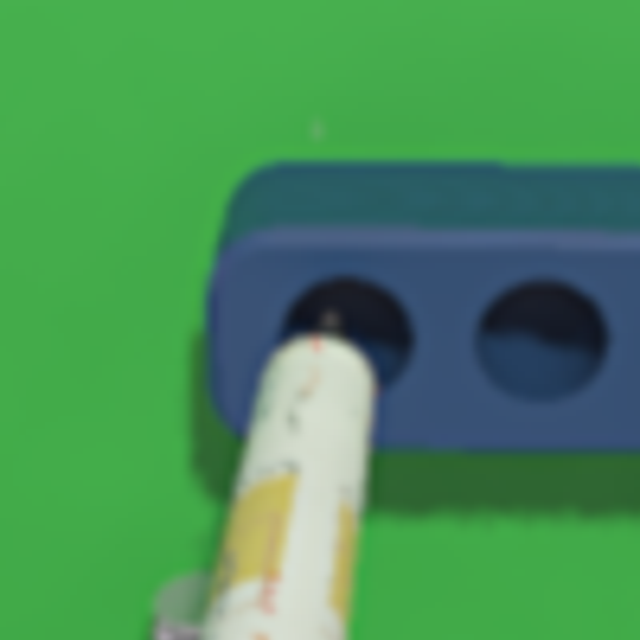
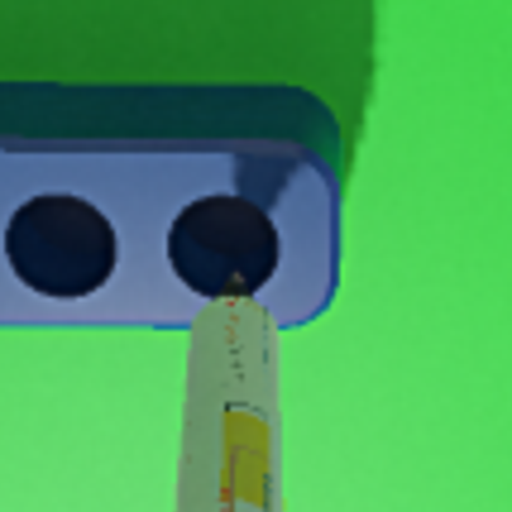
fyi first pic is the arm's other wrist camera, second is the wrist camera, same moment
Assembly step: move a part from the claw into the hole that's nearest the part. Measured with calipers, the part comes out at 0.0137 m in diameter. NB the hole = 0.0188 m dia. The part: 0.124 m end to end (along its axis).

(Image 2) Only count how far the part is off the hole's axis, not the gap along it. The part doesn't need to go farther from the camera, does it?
No, it doesn't.

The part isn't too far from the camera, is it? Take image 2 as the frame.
Yes, it is.

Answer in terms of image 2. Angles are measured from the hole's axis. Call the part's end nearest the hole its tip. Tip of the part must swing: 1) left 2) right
2

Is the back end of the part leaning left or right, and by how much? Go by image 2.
Right, 2.4°

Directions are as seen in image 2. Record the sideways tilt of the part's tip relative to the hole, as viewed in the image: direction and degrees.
Left, 2.4°

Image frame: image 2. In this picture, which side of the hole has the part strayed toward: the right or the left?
It has strayed toward the right.

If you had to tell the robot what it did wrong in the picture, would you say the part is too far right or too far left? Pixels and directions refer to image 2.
I'd say it's too far right.
